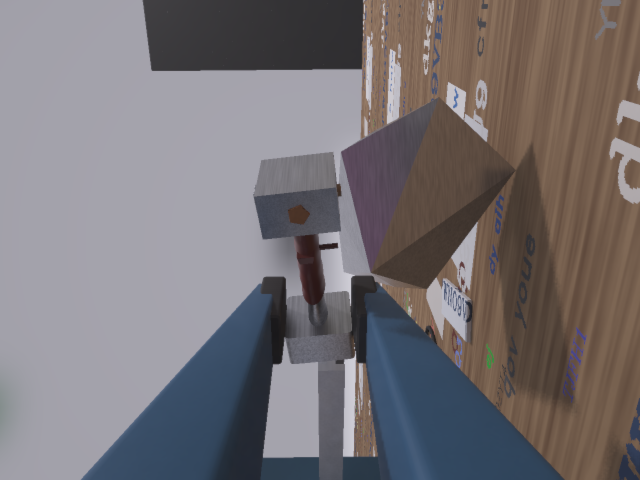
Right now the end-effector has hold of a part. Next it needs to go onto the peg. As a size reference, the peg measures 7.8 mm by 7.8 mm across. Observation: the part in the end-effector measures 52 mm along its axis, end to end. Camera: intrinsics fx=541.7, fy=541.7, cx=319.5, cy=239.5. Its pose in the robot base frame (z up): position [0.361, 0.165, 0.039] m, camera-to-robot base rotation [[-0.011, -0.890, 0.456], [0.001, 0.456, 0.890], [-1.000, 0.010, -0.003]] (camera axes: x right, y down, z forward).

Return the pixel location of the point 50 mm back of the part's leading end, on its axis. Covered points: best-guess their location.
(297, 181)
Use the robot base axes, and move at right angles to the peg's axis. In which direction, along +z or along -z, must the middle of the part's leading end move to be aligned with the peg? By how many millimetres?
-z, 3 mm
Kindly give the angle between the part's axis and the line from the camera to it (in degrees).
48 degrees
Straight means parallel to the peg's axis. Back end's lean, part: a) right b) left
b
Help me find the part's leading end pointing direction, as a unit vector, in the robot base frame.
[-0.51, 0.85, -0.11]
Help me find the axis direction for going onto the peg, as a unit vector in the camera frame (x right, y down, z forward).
[0.01, 0.85, 0.53]
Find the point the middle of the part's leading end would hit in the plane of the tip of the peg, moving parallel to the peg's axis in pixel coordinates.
(322, 361)
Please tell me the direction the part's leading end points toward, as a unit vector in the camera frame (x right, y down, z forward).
[0.12, 0.84, 0.52]
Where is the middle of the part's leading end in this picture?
(322, 339)
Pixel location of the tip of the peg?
(331, 360)
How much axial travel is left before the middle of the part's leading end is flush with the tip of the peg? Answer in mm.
8 mm
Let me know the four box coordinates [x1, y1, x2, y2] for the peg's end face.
[317, 351, 345, 370]
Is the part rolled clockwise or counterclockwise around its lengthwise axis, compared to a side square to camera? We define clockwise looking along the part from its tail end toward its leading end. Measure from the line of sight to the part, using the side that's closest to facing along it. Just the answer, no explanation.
Clockwise
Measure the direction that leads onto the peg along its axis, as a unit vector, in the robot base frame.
[-0.52, 0.86, 0.00]
